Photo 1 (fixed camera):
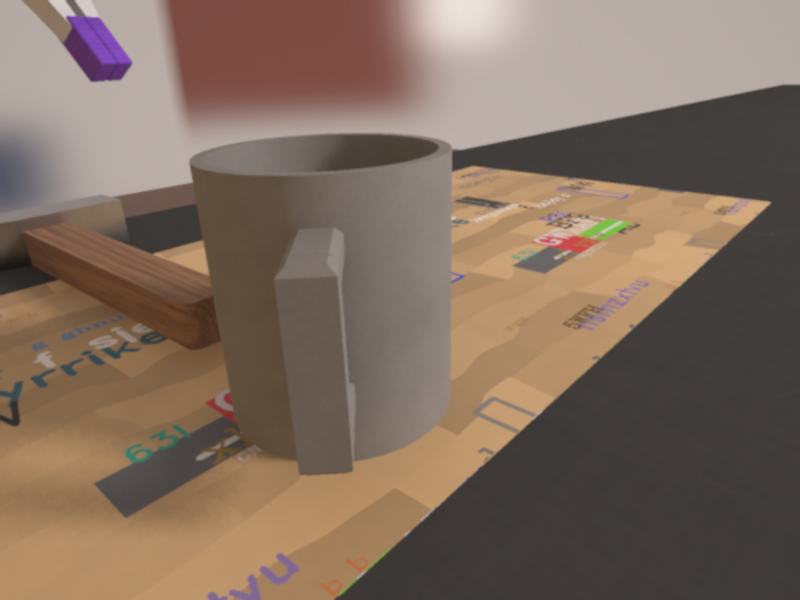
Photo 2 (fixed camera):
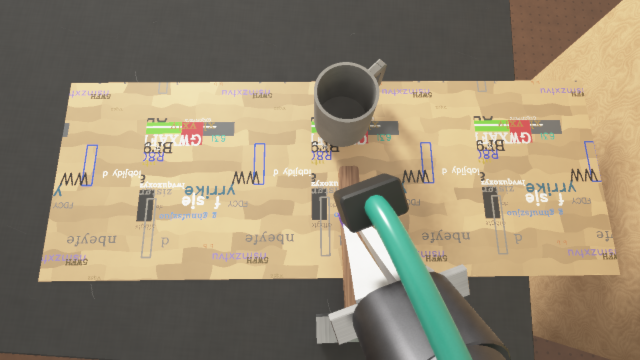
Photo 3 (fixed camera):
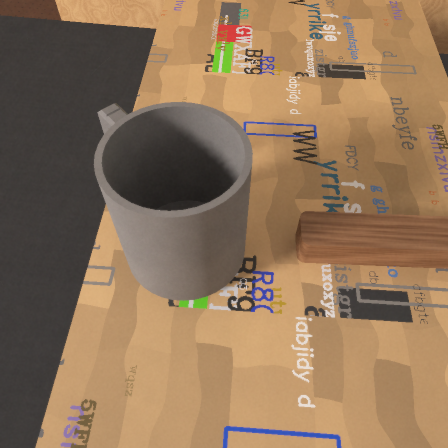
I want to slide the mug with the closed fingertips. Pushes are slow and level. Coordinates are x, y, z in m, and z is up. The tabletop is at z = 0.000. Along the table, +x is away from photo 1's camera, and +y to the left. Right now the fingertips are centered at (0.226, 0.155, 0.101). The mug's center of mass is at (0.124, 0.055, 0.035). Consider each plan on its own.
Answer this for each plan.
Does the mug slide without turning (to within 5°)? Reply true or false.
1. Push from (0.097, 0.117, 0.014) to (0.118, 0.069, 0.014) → true
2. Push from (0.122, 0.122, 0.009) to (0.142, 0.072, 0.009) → false
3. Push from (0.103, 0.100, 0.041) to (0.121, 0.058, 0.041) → true
